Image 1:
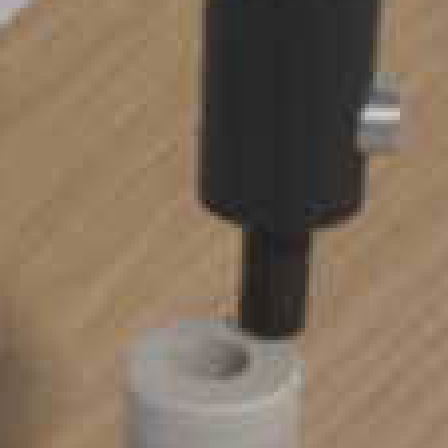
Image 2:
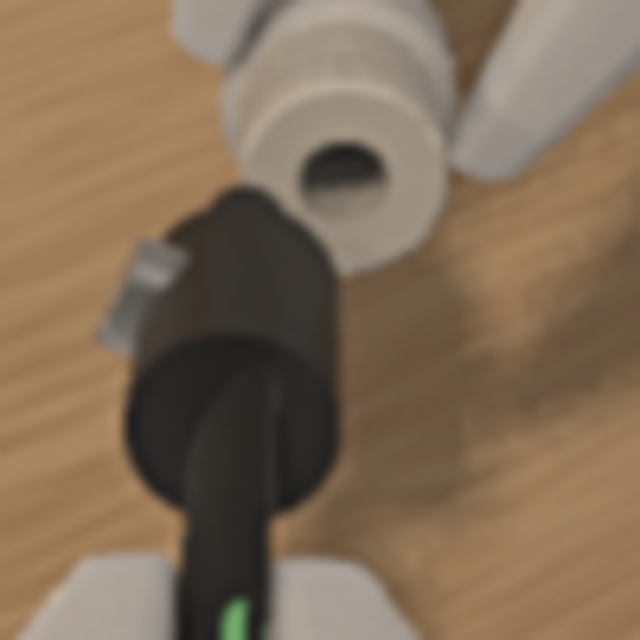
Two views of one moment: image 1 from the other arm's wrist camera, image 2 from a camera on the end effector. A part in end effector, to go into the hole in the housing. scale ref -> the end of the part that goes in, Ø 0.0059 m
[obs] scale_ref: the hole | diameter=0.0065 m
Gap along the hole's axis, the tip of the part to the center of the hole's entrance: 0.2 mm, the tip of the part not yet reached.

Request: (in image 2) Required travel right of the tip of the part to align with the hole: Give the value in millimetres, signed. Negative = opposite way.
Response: 7.0
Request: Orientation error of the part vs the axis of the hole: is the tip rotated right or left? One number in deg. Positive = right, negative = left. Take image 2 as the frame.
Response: 1.2
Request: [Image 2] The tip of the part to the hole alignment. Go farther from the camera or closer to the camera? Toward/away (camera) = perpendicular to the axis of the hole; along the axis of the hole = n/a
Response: Closer
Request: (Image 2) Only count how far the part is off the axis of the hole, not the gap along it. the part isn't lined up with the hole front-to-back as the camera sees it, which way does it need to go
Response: forward, toward the camera
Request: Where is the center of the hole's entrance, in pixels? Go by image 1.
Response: [210, 359]
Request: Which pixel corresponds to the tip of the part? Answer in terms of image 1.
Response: [271, 323]
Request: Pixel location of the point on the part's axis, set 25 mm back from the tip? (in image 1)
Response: [289, 40]
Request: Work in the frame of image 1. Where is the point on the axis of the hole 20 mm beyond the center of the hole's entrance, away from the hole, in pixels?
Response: [215, 133]
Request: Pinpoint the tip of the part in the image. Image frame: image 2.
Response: [244, 219]
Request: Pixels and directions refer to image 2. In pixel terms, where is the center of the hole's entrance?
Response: [343, 182]
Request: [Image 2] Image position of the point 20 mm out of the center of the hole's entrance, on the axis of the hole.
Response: [353, 306]
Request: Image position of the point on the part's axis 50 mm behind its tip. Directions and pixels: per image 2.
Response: [221, 598]
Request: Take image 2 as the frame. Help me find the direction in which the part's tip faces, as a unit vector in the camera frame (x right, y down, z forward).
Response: [0.11, -0.42, 0.90]
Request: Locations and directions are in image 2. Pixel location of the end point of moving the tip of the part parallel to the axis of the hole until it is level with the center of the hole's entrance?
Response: [244, 218]
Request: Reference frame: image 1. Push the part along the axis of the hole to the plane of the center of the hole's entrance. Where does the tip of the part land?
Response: [271, 325]
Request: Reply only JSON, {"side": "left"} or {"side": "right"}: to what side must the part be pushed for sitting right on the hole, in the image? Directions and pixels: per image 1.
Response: {"side": "left"}
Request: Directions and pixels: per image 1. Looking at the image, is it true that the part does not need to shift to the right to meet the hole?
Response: Yes
